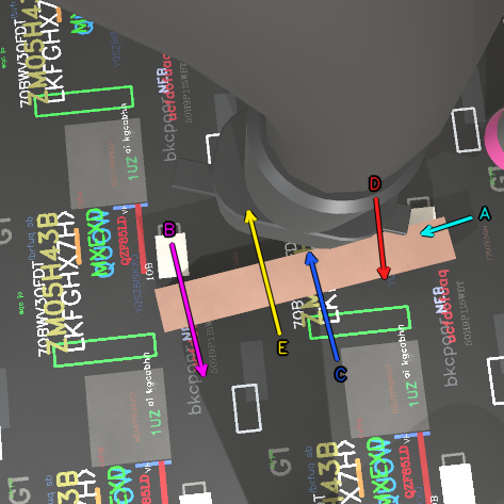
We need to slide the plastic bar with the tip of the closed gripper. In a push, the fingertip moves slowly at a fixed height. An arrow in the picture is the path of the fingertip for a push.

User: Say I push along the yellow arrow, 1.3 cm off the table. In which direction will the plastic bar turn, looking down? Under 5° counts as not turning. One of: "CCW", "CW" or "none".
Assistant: CW
